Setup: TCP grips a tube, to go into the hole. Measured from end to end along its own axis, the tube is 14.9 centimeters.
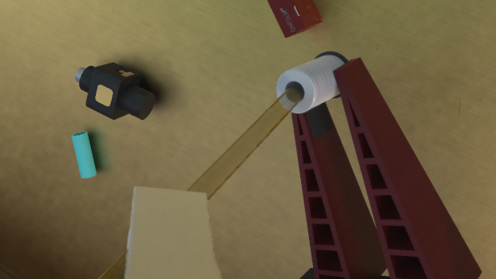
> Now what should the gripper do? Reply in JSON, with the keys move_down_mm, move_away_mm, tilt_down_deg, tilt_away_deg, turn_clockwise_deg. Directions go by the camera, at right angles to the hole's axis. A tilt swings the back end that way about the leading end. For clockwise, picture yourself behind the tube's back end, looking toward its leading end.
{"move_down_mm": -1.4, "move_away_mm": -1.2, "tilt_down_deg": -12, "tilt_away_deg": 4, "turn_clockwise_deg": 0}
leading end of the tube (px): (292, 96)
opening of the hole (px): (294, 91)
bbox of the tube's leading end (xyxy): [284, 87, 301, 104]
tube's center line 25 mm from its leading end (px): (269, 120)
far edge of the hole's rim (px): (286, 95)
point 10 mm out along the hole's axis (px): (282, 97)
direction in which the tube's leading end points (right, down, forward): [0.57, -0.51, 0.64]
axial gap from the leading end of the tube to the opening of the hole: 1.1 mm
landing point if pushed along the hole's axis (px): (294, 95)
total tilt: 13 deg
